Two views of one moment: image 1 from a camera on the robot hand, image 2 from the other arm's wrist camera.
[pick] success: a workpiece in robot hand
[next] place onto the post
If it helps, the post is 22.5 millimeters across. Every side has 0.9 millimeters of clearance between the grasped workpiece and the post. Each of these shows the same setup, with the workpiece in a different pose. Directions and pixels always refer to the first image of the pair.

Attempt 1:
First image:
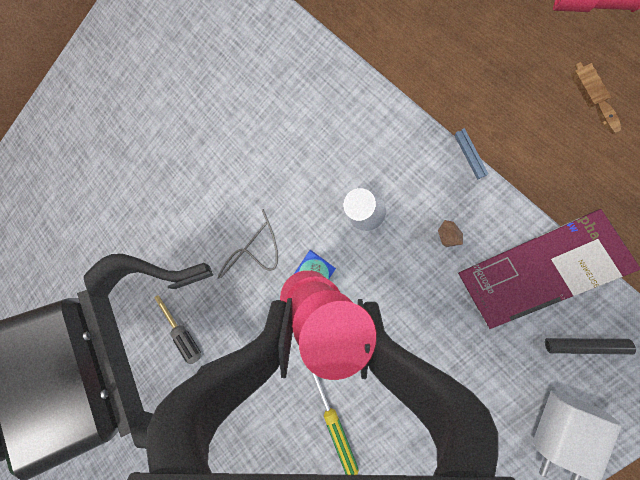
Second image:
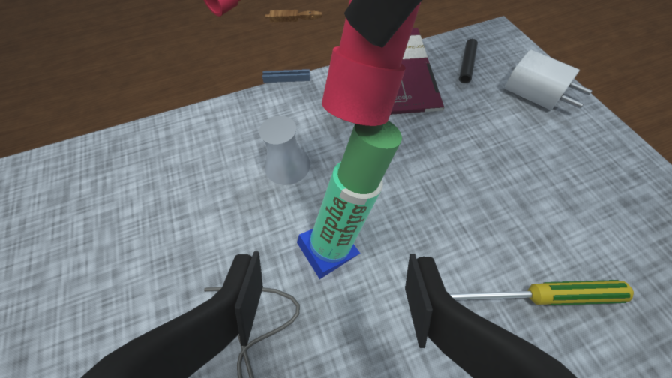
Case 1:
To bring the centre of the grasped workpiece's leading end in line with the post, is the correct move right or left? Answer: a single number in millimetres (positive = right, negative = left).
2.3
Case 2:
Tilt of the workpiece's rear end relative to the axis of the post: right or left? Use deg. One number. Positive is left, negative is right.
-12
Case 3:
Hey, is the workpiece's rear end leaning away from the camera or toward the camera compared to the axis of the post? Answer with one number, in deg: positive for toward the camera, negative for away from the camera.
8
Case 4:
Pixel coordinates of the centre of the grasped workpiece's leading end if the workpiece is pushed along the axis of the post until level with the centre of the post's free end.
(307, 293)

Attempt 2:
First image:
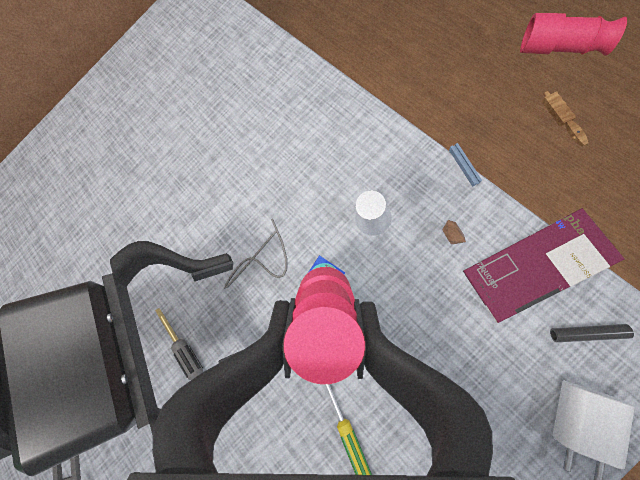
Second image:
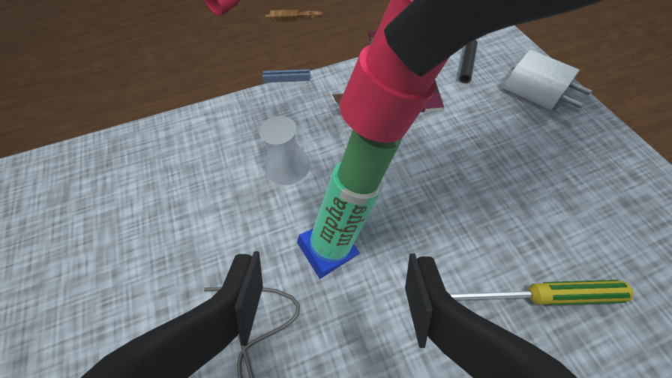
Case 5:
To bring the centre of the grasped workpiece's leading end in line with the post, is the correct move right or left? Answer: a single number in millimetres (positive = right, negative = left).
5.6
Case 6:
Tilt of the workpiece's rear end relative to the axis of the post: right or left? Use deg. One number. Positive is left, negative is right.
4
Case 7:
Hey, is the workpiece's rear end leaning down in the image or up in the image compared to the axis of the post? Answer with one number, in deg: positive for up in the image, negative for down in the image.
-6
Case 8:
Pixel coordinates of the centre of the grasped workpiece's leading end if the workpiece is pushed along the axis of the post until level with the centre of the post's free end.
(324, 289)

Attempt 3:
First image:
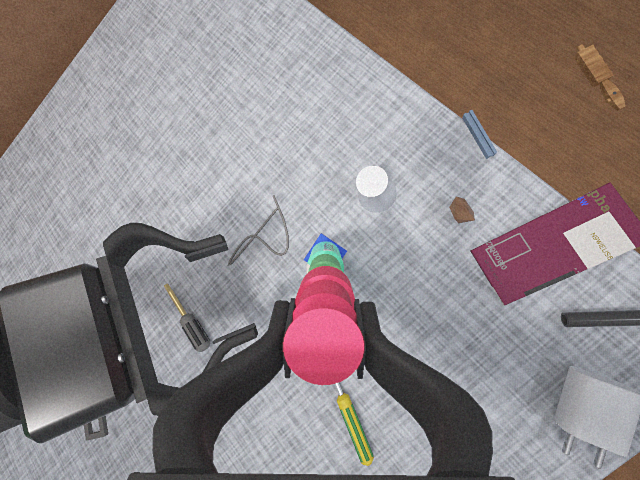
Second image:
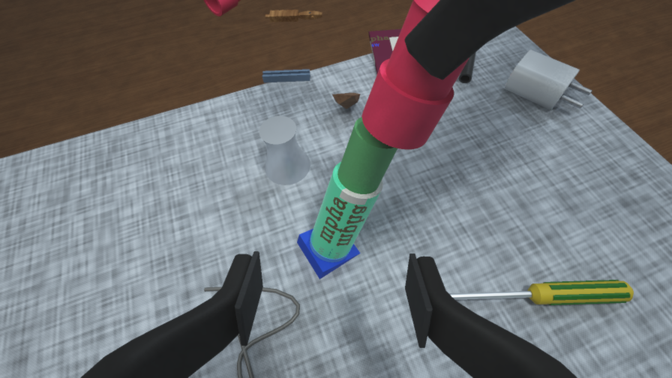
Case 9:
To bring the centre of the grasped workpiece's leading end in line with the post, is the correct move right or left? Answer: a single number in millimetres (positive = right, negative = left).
-0.4
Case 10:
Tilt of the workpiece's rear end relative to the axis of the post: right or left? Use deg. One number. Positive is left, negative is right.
1
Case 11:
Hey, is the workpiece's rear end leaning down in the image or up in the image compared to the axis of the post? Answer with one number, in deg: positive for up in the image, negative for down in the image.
-1
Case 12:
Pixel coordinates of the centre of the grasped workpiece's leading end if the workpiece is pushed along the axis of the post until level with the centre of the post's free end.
(325, 288)

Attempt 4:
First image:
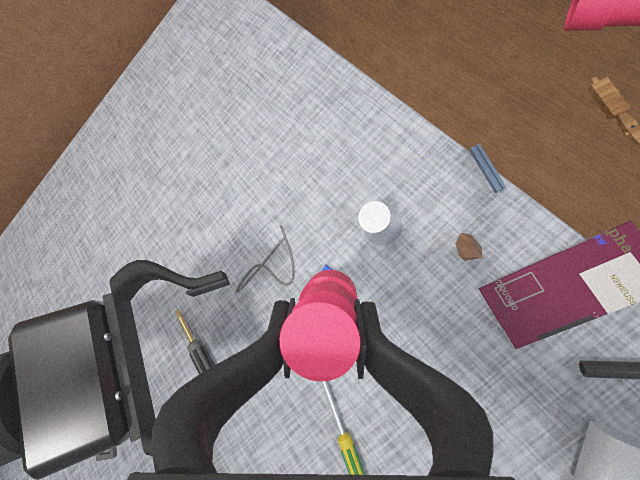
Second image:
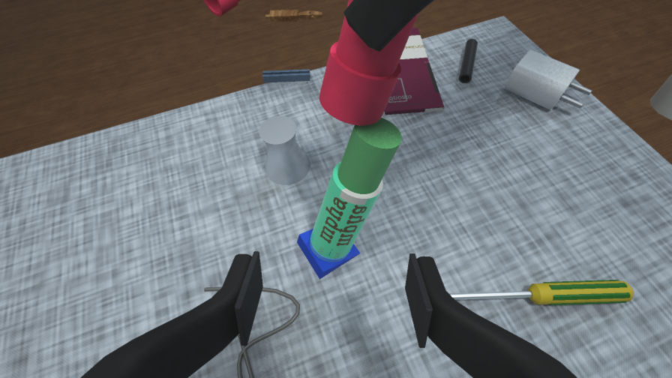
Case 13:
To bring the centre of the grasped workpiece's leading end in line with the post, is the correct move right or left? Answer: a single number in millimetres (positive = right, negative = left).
-2.1
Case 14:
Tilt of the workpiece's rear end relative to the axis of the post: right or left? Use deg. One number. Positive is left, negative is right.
0
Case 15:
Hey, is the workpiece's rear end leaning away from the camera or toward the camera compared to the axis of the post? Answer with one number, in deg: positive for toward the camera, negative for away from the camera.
0
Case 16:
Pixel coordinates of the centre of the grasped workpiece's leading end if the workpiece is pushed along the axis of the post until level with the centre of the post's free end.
(330, 294)
